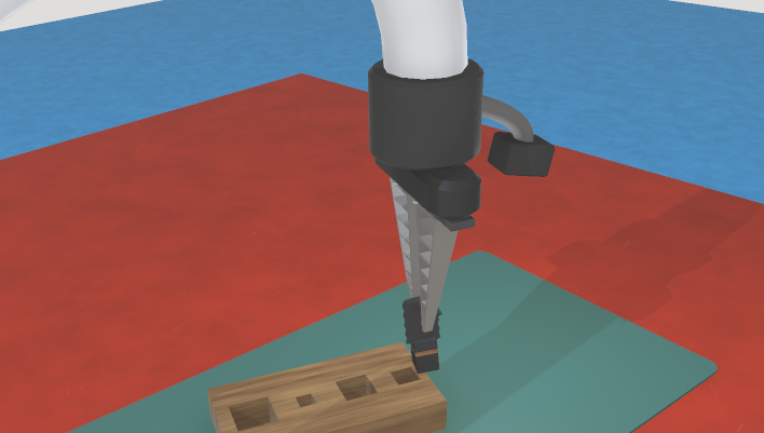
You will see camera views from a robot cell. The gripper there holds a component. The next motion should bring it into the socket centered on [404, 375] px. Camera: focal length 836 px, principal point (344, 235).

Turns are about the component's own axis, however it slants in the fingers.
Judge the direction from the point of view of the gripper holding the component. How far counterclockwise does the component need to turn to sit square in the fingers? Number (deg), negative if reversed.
+10.9
